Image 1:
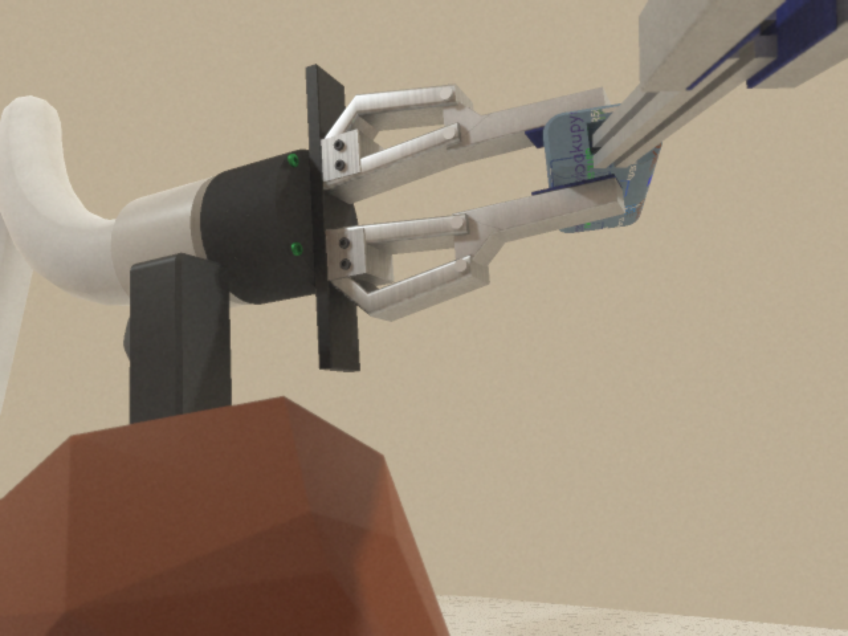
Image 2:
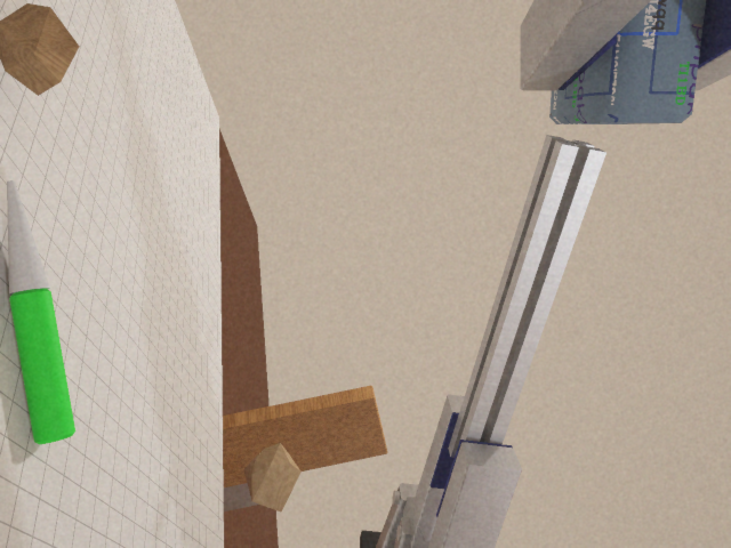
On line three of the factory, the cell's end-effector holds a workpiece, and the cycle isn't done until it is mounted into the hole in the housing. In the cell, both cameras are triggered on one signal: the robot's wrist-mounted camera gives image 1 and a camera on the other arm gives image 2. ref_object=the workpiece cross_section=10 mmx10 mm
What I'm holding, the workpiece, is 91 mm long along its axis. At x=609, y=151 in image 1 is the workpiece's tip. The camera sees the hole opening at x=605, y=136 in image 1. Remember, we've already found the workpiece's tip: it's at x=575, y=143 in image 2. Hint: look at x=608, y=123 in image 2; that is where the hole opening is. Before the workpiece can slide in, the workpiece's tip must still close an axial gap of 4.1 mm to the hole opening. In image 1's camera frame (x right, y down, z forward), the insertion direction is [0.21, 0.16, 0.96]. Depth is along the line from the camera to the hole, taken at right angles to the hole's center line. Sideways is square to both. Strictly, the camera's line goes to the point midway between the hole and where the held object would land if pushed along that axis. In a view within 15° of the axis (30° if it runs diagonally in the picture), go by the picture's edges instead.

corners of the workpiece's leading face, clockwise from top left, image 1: x=592, y=134, x=626, y=134, x=626, y=167, x=593, y=168
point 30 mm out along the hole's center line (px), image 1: x=610, y=89
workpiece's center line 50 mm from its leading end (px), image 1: x=665, y=101
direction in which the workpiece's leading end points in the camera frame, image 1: [0.02, -0.01, 1.00]
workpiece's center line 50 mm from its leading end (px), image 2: x=510, y=338
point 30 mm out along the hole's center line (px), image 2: x=595, y=259
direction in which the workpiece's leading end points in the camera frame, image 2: [0.19, -0.90, -0.40]
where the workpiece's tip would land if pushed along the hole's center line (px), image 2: x=577, y=123
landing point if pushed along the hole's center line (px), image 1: x=609, y=156
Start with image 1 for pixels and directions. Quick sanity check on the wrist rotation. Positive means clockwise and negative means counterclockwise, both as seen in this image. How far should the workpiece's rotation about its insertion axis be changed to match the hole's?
-4°
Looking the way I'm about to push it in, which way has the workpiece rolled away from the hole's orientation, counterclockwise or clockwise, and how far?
Clockwise, 4°.
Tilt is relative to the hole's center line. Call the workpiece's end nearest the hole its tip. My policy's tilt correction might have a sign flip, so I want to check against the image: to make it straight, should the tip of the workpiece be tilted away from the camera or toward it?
The tip should be tilted toward the camera.
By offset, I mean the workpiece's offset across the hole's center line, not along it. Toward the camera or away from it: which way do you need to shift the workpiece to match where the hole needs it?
Away
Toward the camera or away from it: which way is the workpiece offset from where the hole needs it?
Toward
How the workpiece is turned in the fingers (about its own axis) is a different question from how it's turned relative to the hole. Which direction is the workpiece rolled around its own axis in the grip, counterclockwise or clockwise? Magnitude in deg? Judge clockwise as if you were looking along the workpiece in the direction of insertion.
0 degrees
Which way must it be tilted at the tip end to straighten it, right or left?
right
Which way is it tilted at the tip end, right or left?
left
